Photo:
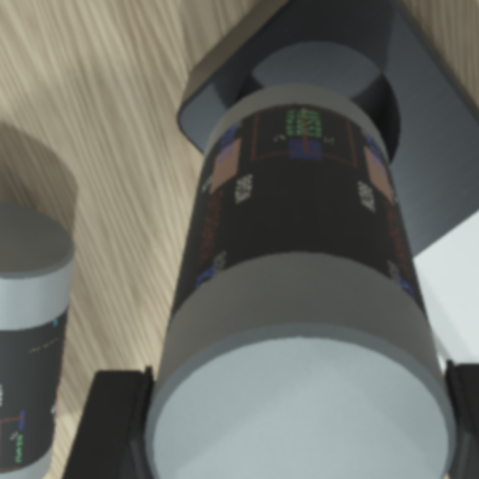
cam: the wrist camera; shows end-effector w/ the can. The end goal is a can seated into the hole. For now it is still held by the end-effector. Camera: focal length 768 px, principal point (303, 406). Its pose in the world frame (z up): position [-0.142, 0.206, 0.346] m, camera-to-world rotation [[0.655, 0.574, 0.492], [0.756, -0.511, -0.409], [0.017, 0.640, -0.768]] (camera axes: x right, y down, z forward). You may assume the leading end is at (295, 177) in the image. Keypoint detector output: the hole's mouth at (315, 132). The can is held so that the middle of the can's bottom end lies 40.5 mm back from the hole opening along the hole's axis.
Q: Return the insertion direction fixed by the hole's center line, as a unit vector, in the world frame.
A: [0.00, 0.00, -1.00]
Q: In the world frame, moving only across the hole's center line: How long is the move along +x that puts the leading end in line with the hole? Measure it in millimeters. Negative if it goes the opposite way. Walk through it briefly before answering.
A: Move right ≈ 8.4 mm, along [0.62, 0.79, 0.00]
Move farther from the camera ≈ -0.6 mm, along [0.79, -0.62, 0.00]
x: 8.4 × 0.62 + -0.6 × 0.79 = 4.7 mm
So: 4.7
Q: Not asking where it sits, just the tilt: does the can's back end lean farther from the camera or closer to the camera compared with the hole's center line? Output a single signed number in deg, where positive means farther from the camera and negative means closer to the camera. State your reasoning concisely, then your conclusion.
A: If it were straight, the can would be seen about 23° from end-on
It's seen about 23° from end-on
Its back end leans 23 - 23 = 0°
So: 0
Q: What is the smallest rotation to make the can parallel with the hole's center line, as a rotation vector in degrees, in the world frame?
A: [0, 0, 0]
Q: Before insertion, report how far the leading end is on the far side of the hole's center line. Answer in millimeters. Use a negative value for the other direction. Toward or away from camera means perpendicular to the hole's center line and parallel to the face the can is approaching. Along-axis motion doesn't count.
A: 0.6
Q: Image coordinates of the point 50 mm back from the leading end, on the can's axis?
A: (296, 246)
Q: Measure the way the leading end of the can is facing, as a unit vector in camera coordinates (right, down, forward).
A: [-0.02, -0.64, 0.77]
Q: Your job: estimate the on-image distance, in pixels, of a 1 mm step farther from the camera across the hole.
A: 2.6
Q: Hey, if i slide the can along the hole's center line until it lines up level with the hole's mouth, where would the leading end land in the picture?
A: (294, 134)
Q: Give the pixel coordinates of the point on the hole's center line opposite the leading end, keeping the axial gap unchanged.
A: (319, 174)
